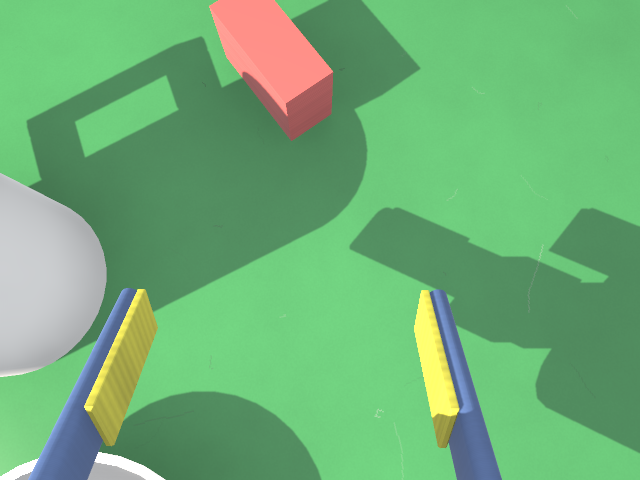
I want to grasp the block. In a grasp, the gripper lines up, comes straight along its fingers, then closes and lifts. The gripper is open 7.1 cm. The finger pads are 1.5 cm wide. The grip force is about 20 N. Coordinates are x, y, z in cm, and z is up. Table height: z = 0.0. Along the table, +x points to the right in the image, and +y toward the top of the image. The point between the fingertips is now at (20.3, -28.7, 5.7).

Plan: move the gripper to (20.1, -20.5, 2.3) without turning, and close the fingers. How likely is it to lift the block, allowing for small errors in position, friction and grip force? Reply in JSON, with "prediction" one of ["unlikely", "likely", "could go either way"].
{"prediction": "could go either way"}
